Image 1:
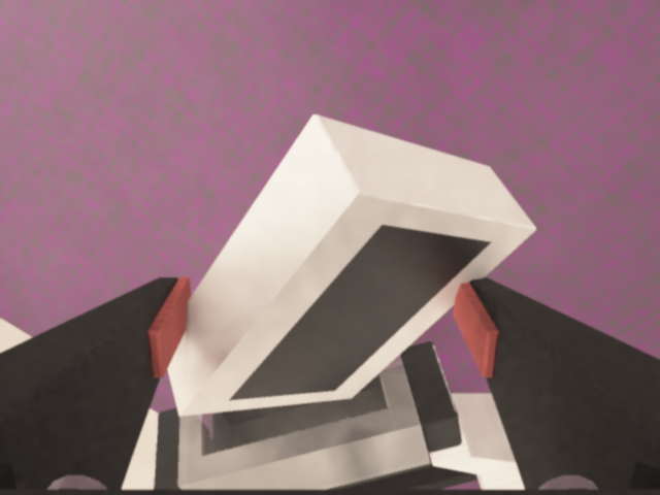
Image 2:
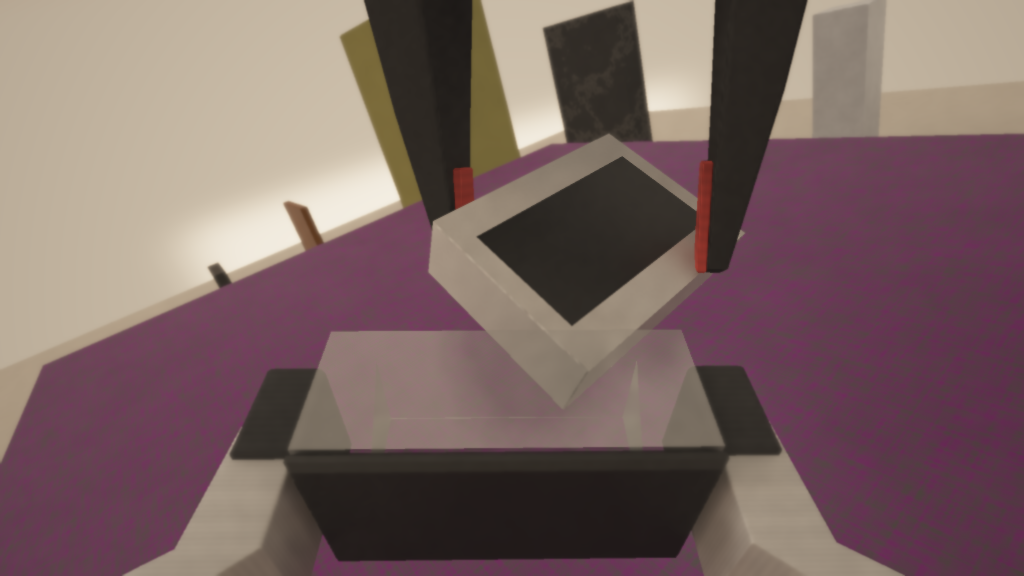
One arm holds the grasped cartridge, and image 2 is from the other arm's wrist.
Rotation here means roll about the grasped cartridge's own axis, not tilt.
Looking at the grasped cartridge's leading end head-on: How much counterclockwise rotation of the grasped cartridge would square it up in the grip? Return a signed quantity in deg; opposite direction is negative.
25
